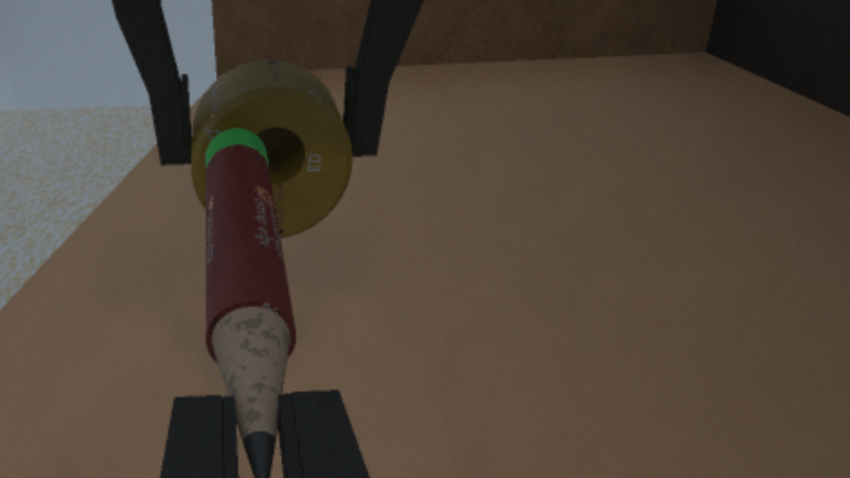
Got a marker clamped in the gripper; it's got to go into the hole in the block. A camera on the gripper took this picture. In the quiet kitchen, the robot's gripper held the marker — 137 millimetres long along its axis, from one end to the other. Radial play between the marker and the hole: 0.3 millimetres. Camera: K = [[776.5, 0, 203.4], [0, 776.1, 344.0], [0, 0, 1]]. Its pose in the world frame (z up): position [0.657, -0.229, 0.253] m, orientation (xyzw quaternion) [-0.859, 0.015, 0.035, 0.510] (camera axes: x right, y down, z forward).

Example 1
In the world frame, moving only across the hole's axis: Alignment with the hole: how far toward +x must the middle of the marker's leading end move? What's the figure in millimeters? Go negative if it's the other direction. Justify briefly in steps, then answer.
Move to the right ≈ 12.2 mm, along [1.00, -0.01, 0.09]
Move away from the viewer ≈ 6.5 mm, along [0.09, 0.12, -0.99]
x: 12.2 × 1.0 + 6.5 × 0.09 = 12.8 mm
Answer: 12.8
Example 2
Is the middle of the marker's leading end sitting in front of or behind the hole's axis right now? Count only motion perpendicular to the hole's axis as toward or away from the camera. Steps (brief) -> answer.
Leading end at x=235, y=156, hole at x=275, y=156
Gap along the axis ≈ 11.0 mm
Pushed straight in, it lands at x=234, y=143
Its miss has a component of 19.3 px toward the viewer
Scale that way ≈ 2.99 px/mm
Offset = 19.3 / 2.99 = 6.5 mm
Answer: In front
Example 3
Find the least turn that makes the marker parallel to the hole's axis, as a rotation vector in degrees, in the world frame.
[0, 0, 0]
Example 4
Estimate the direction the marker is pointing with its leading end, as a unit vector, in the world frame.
[0.00, 0.99, 0.12]
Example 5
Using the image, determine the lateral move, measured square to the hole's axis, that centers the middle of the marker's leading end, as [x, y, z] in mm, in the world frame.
[12.7, 0.7, -5.3]
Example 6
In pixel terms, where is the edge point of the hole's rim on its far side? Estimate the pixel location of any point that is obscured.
x=278, y=183
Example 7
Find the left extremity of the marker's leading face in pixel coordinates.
x=209, y=161
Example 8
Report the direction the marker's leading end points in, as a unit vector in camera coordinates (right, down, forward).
[0.00, -0.58, 0.81]
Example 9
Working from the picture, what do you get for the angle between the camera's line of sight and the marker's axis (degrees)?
22
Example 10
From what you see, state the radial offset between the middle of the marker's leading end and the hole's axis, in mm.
13.8
